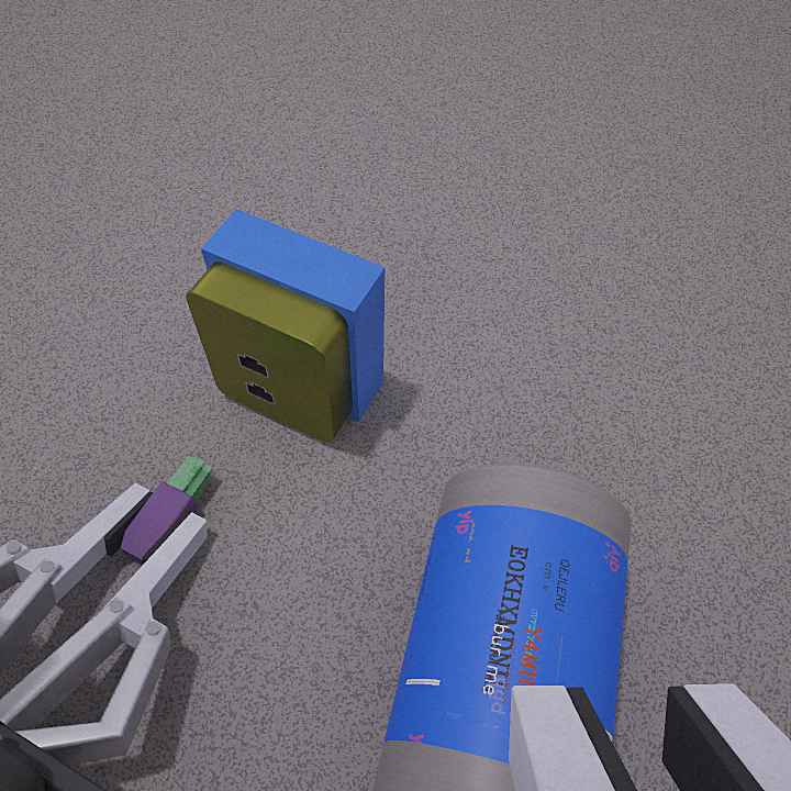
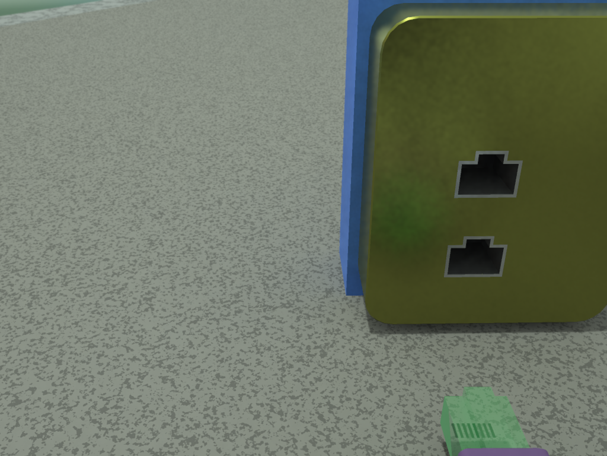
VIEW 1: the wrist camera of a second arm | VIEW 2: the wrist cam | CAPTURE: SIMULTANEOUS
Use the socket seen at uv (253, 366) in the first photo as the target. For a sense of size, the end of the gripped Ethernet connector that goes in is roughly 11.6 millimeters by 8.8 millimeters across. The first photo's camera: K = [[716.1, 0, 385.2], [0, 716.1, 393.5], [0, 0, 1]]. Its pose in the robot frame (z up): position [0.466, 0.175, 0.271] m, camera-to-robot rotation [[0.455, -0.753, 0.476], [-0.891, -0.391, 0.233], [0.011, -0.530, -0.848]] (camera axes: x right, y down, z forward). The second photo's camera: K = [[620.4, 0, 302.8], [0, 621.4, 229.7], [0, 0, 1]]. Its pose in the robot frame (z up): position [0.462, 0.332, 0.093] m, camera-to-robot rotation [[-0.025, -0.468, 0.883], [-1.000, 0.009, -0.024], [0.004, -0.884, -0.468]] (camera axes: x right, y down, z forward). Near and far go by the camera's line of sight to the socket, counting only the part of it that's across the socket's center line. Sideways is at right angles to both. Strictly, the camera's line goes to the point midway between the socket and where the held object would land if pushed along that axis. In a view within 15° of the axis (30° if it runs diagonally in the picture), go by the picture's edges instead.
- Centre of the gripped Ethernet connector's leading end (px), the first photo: (202, 464)
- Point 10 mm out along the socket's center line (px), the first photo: (239, 385)
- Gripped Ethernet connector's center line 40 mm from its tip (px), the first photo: (141, 548)
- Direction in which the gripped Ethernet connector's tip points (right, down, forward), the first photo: [0.45, -0.75, 0.48]
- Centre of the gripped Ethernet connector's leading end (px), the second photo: (472, 408)
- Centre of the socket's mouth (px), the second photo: (487, 179)
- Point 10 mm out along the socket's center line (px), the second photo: (502, 199)
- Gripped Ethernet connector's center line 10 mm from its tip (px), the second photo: (488, 450)
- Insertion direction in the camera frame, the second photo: [-0.03, -0.47, 0.88]
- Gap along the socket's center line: 34 mm
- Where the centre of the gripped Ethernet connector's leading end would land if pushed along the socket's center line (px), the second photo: (434, 304)
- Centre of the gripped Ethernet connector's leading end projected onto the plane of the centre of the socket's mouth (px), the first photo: (247, 400)

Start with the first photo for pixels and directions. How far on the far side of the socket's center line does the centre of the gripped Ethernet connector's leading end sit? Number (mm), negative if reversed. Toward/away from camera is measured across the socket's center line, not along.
32

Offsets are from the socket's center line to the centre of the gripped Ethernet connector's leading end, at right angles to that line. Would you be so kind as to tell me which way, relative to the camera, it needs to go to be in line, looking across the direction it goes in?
Toward the camera

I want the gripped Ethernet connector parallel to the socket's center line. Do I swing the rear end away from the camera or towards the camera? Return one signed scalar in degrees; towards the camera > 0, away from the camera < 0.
0

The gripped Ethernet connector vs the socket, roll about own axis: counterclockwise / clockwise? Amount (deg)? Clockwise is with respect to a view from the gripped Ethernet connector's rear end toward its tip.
Clockwise, 1°

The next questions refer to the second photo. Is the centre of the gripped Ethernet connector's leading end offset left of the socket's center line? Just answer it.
Yes

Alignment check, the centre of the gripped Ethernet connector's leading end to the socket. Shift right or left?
Right
